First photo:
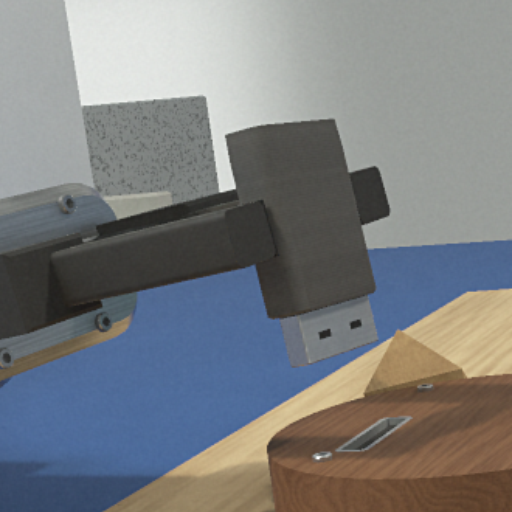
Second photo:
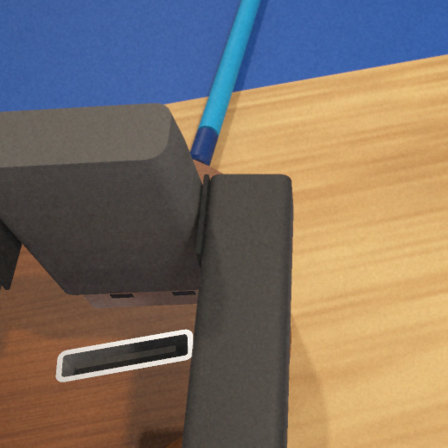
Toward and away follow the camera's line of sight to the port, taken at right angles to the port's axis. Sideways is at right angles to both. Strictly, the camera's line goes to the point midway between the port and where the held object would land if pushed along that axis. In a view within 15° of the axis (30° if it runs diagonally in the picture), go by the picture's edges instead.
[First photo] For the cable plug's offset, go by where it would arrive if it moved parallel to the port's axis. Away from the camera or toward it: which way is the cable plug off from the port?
toward
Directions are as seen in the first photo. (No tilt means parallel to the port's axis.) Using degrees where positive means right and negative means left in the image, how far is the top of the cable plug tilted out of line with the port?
-6°
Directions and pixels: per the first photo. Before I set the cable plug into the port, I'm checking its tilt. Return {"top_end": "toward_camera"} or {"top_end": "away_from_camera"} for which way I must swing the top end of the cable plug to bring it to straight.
{"top_end": "toward_camera"}
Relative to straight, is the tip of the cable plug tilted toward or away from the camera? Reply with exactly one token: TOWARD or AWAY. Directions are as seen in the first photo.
TOWARD
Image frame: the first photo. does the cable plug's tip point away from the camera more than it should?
no
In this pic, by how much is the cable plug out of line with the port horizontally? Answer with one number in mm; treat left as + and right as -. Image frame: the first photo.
+6 mm
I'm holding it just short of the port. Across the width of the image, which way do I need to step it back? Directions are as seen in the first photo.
To the right.
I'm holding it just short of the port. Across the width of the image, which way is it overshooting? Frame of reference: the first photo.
To the left.
